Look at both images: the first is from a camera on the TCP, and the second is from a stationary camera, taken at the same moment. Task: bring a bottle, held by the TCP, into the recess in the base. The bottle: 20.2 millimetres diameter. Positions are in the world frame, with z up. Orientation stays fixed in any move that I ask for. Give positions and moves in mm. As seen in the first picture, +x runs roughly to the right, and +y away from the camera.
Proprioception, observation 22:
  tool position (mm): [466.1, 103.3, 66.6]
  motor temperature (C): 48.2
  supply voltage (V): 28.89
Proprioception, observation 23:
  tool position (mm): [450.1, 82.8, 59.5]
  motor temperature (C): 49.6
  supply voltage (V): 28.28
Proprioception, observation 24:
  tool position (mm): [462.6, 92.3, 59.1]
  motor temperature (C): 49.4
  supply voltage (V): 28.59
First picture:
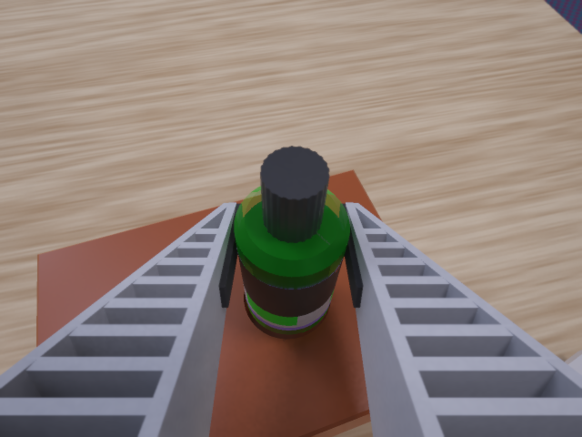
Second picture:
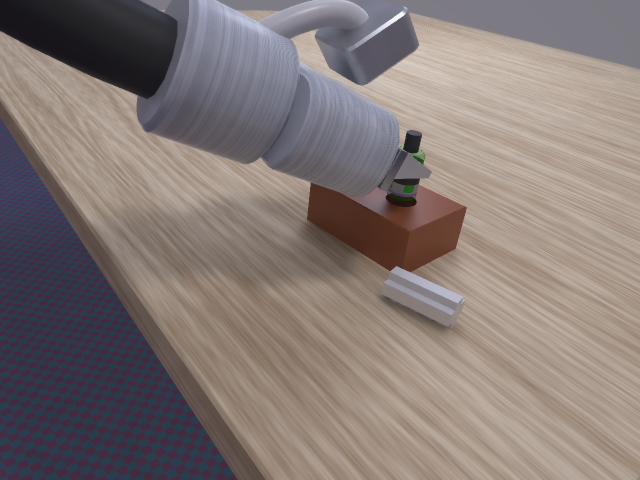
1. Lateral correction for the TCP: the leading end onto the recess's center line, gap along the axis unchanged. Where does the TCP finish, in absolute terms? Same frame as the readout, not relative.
[462.4, 93.4, 59.1]

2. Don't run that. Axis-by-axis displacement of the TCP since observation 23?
[12.5, 9.5, -0.4]
